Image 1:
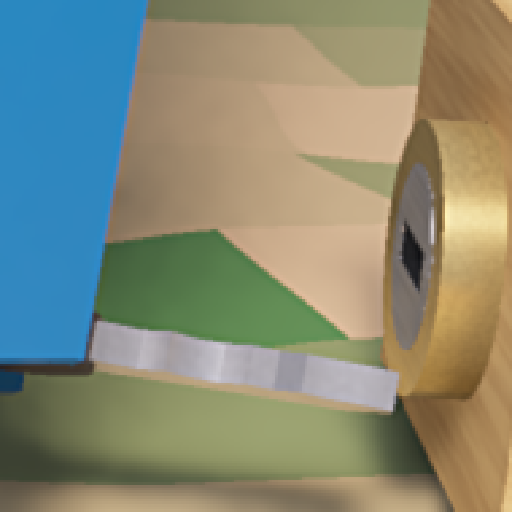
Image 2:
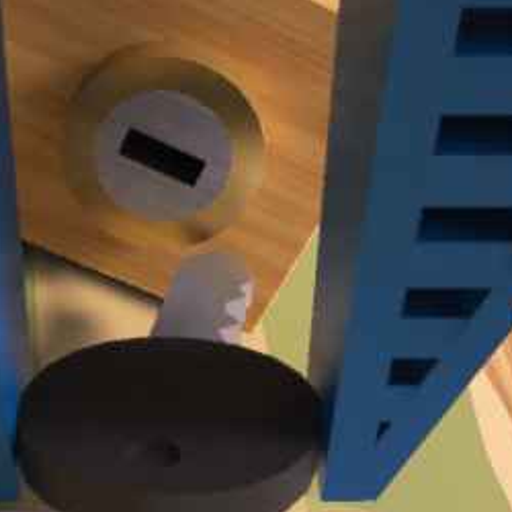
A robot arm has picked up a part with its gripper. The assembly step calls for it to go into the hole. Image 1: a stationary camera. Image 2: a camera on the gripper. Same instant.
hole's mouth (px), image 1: [412, 256]
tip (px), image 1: [394, 393]
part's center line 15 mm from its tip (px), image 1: [190, 360]
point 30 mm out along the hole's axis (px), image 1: [12, 232]
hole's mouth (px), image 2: [162, 157]
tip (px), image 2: [224, 263]
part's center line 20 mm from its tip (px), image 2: [195, 348]
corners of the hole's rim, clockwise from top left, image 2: [129, 126], [207, 162], [193, 187], [117, 153]
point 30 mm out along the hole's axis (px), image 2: [141, 316]
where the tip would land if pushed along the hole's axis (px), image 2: [224, 253]
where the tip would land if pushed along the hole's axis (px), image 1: [425, 394]
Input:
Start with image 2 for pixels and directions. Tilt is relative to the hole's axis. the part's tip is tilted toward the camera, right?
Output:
no
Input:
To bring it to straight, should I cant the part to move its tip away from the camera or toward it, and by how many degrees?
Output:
Tip toward the camera, 7°
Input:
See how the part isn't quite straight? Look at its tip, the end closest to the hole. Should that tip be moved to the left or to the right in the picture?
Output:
Left
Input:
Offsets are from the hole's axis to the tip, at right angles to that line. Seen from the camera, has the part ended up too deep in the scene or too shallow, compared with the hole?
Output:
Too deep
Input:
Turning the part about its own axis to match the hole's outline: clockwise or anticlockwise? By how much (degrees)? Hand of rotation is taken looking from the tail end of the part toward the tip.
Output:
clockwise, 25°
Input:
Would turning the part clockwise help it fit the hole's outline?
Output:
Yes.
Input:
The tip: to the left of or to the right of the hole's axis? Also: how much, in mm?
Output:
right, 7.2 mm
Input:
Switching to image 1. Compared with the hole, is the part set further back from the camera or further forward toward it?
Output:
Further forward
